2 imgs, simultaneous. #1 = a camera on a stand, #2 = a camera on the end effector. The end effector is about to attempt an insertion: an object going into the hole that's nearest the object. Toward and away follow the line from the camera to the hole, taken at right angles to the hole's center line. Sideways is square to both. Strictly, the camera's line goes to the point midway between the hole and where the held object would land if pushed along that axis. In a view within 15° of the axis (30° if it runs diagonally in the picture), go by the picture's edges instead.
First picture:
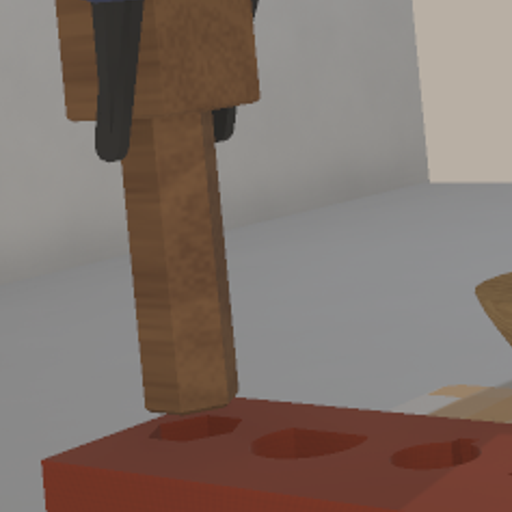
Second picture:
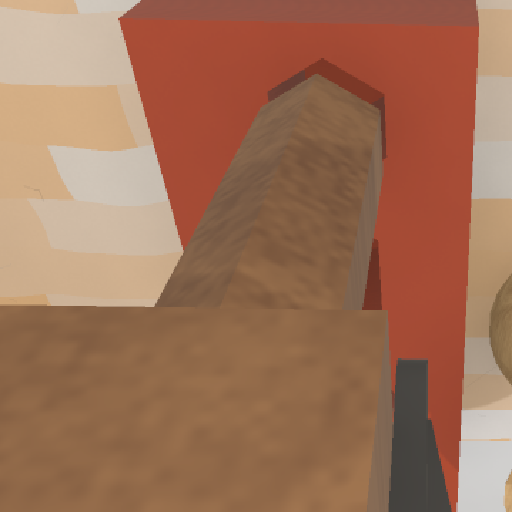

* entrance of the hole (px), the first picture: (195, 428)
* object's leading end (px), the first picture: (193, 404)
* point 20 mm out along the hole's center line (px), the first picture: (188, 353)
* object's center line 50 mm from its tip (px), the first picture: (174, 217)
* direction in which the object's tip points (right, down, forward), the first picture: [0.10, 1.00, 0.01]
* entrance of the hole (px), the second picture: (329, 125)
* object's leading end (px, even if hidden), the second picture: (324, 139)
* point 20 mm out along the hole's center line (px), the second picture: (314, 170)
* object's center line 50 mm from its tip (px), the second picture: (277, 286)
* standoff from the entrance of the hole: 6.5 mm
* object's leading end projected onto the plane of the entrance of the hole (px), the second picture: (329, 125)
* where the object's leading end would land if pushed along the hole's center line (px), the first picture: (195, 428)

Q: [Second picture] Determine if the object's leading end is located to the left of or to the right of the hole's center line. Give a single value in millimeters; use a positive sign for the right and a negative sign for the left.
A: 0.0

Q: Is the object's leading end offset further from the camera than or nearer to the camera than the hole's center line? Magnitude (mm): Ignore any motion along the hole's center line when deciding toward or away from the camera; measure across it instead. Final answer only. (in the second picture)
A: 0.0 mm
